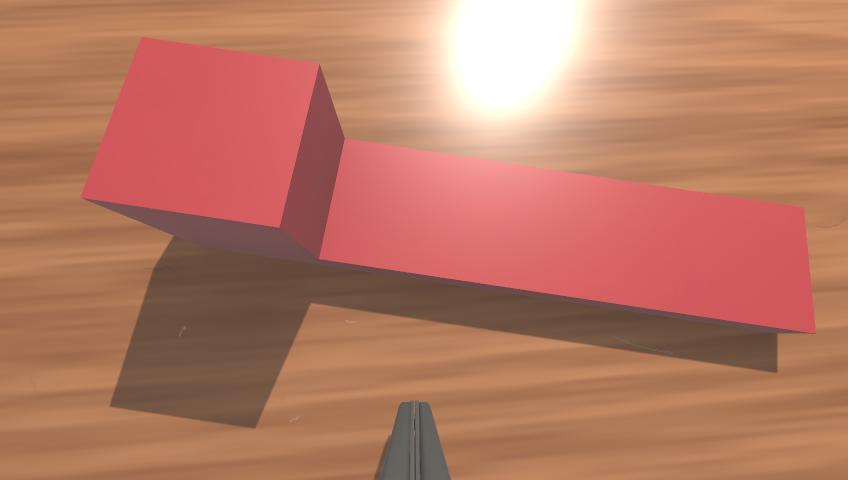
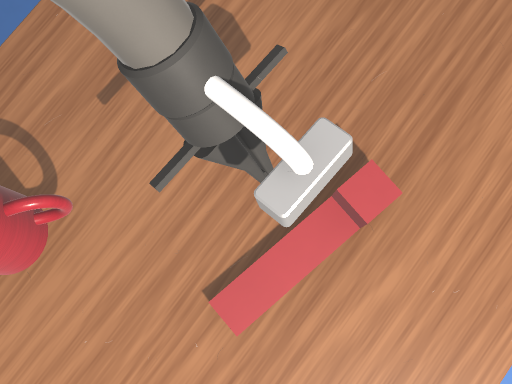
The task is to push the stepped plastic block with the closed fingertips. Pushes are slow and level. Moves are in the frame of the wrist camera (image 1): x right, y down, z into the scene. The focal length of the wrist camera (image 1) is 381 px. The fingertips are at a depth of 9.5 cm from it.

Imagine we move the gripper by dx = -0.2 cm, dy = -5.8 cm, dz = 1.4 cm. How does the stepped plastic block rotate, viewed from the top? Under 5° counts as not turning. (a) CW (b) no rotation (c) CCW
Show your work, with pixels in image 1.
The push goes from (414, 409) to (409, 185).
In image 1, it goes mostly up.
The center of mass is at (412, 205). Projected to the push's height, it's at (412, 211).
The push's line passes through the center of mass.
Pushing up, through the center of mass, slides it with almost no turn.
Answer: b

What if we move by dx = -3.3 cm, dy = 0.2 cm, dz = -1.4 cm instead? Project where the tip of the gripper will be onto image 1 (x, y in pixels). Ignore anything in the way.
(256, 444)
